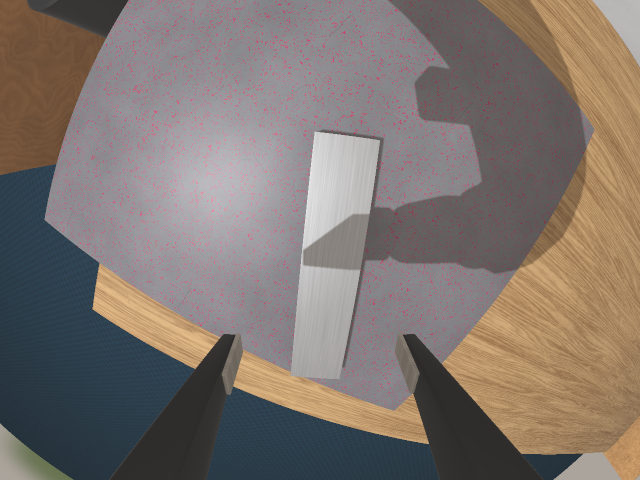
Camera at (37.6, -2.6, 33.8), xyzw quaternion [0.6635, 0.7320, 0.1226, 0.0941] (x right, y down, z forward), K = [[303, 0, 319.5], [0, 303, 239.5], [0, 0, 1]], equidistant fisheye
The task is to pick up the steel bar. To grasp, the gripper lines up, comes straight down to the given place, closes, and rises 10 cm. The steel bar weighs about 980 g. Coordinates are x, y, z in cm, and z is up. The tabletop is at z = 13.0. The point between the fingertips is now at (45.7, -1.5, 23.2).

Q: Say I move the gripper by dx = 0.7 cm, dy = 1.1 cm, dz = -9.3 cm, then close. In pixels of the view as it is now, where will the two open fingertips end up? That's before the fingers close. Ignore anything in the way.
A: (283, 274) and (376, 274)

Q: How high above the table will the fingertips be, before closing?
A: 1.0 cm

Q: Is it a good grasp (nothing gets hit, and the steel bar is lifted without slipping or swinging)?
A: Yes.
